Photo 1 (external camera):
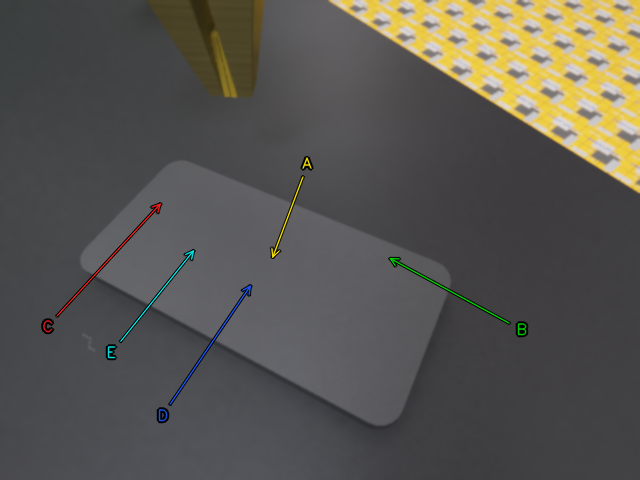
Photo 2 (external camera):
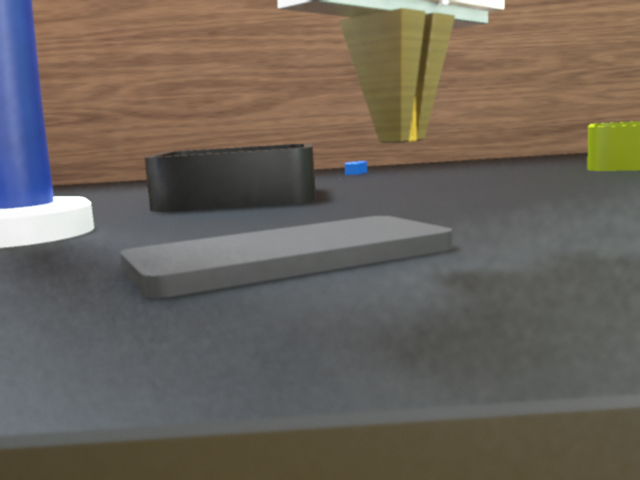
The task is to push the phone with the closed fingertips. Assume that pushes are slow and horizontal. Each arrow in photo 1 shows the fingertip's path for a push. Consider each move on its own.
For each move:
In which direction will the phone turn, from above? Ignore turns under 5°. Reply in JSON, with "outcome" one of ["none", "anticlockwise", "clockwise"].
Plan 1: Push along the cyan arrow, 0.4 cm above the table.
{"outcome": "clockwise"}
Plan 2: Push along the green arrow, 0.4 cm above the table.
{"outcome": "anticlockwise"}
